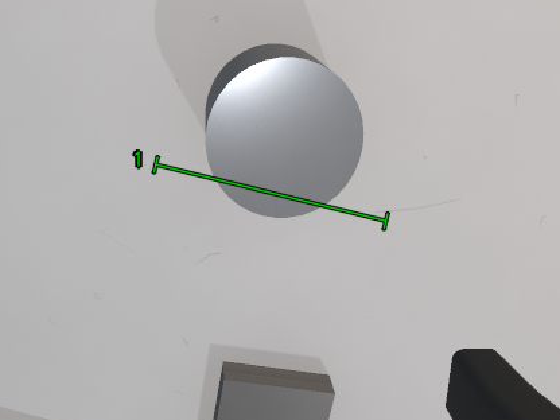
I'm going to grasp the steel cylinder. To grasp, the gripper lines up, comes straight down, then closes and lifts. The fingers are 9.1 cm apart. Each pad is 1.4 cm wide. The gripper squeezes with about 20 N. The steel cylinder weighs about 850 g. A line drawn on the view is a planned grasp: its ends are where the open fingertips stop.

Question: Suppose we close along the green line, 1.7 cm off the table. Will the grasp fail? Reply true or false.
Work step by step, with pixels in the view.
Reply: Open fingertips: [155, 164] and [385, 221]
Way in: clear.
The fingers overlap it by 3.5 cm from their tips.
They meet a corner or a slope.
That's too steep for friction to hold.
Answer: true
